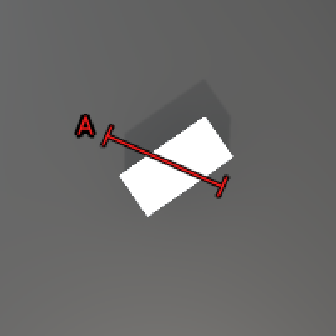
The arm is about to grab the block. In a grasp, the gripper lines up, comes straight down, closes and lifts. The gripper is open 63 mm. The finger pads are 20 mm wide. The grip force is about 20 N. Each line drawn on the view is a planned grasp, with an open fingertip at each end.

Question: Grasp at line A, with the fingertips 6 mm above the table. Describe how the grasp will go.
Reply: It's held firmly, and lifts cleanly.
